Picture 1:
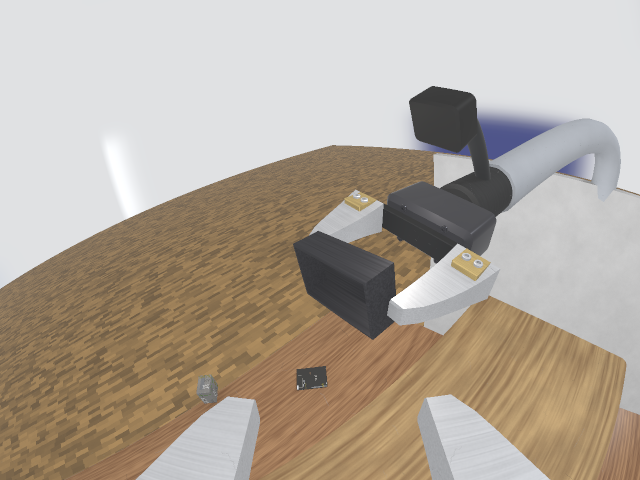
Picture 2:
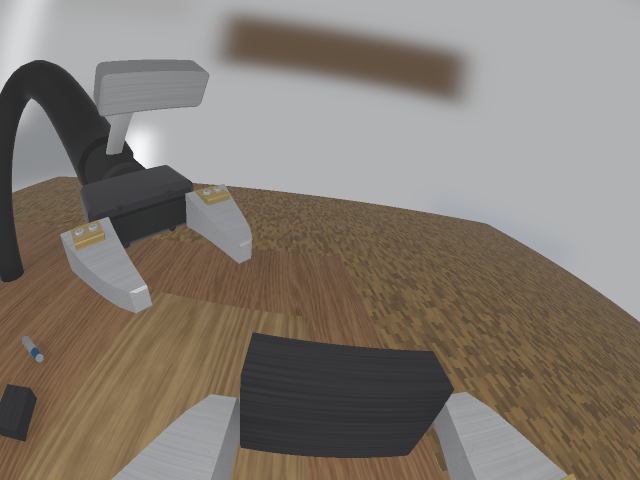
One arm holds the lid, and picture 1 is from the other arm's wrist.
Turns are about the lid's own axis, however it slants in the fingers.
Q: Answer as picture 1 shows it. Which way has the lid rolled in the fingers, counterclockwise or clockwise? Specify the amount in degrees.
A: Counterclockwise, 11°
